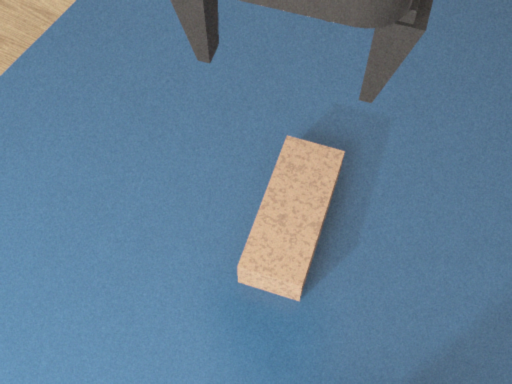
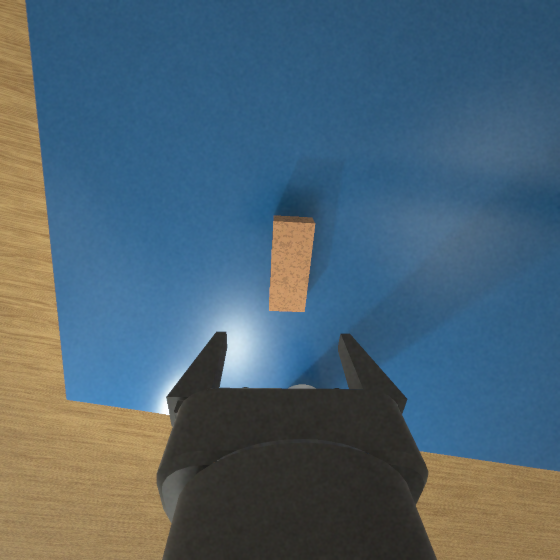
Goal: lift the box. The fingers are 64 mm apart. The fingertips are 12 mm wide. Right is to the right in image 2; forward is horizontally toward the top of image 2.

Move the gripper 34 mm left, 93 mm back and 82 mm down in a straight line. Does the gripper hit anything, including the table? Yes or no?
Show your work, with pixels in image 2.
Path of the gripper's tip: [283, 340] to [244, 363]
Height above the table: 124 mm to 42 mm
Nothing is in the way.
Answer: No
